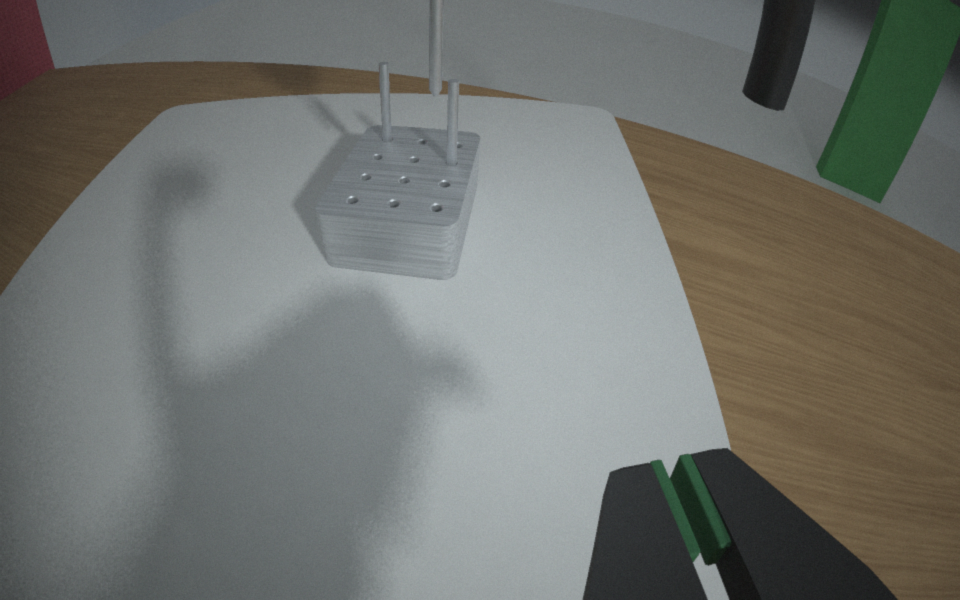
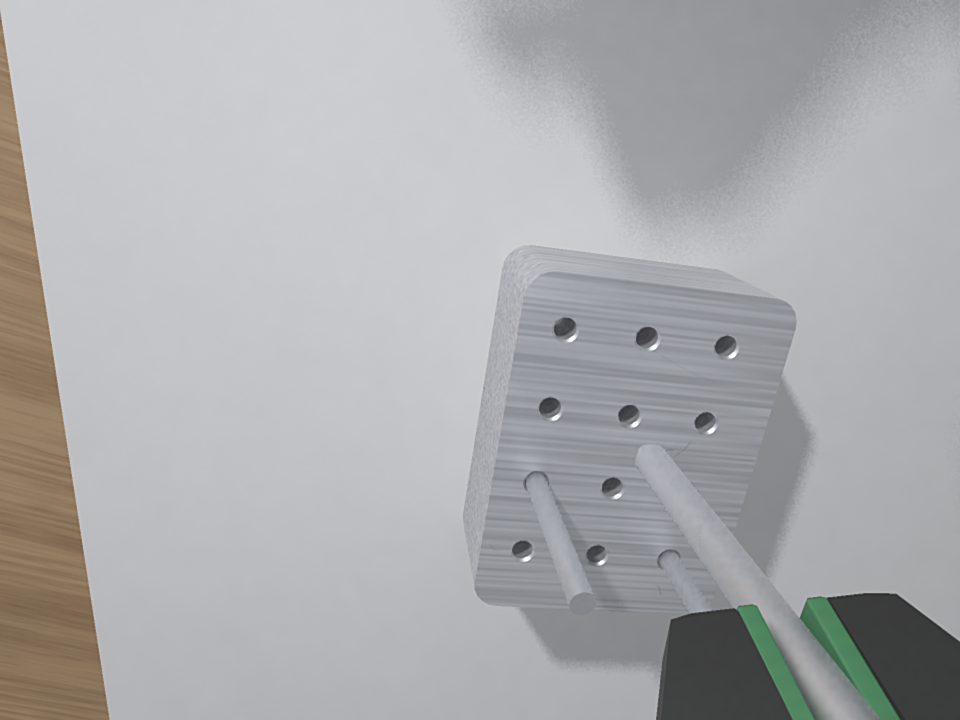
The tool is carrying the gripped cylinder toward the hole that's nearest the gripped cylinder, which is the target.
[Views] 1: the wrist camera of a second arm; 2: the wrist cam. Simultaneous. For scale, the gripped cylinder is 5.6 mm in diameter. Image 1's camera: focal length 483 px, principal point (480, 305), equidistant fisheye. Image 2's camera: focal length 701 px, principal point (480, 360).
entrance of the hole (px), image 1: (436, 207)
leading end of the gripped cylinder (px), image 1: (435, 95)
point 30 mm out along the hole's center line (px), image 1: (436, 154)
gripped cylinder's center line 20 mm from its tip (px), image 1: (435, 52)
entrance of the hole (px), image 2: (565, 329)
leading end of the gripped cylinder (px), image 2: (644, 450)
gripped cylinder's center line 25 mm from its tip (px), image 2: (703, 530)
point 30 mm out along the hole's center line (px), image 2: (599, 371)
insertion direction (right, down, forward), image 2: [-0.12, -0.33, 0.94]
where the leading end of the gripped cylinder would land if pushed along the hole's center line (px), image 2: (568, 347)
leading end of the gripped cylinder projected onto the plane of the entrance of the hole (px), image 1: (435, 201)
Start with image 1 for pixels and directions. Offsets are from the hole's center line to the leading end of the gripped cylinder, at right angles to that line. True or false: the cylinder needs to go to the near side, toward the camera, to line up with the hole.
True
